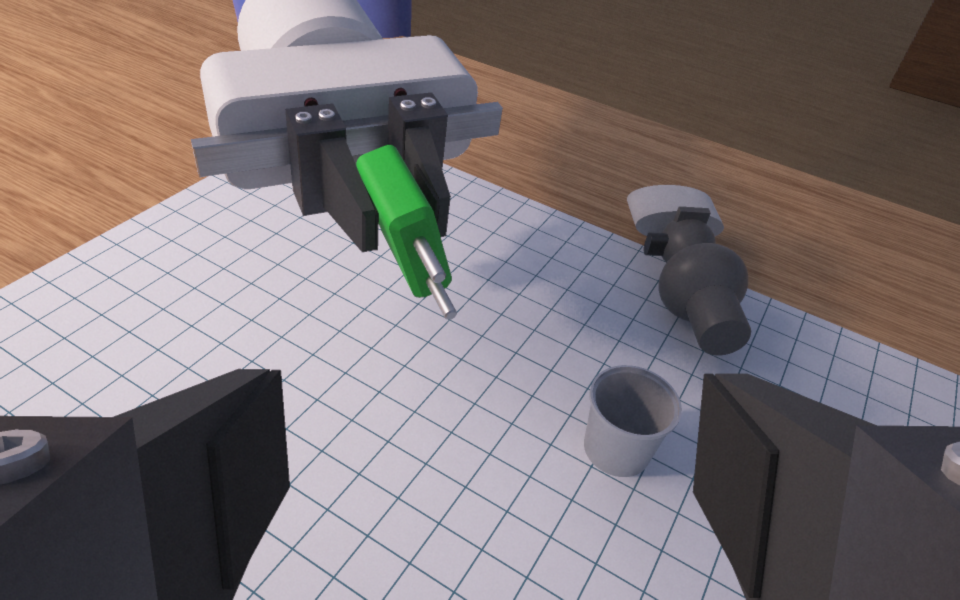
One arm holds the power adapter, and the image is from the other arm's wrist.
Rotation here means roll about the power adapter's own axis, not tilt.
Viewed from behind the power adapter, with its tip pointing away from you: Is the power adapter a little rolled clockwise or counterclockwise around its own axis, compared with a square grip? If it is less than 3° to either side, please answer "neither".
clockwise
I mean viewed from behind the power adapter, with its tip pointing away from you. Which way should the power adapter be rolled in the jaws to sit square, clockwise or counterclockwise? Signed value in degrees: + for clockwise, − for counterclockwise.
-17
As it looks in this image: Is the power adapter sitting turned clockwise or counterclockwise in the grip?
counterclockwise
